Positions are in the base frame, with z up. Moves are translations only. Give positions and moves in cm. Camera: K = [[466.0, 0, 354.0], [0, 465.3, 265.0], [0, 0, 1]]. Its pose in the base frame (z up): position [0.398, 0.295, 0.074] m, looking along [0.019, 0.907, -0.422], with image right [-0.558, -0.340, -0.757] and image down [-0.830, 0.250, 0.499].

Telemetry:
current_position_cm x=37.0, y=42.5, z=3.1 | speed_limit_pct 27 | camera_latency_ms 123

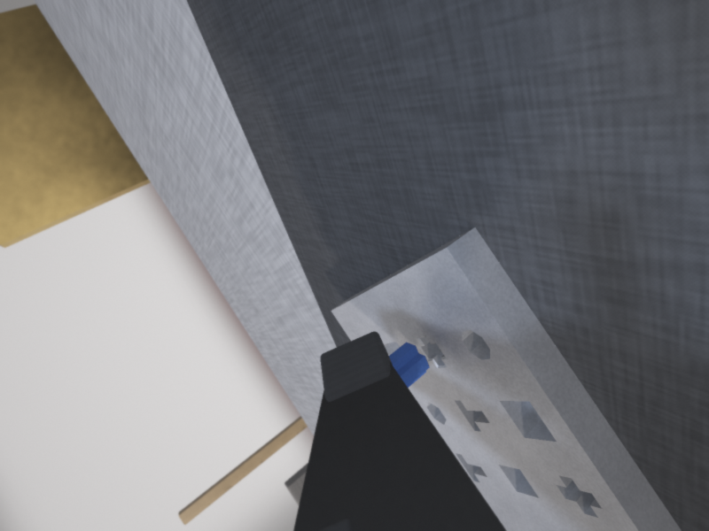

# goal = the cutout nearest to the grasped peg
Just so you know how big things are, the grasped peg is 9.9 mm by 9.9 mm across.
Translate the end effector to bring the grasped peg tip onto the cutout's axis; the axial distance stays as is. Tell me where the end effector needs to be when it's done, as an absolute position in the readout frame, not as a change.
x=36.8, y=42.4, z=3.1
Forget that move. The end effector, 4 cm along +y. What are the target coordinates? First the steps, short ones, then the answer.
Now at x=37.0, y=42.5, z=3.1
Move by x=0.0, y=4.0, z=0.0
x: 37.0 + 0.0 = 37.0
y: 42.5 + 4.0 = 46.5
z: 3.1 + 0.0 = 3.1
Answer: x=37.0, y=46.5, z=3.1
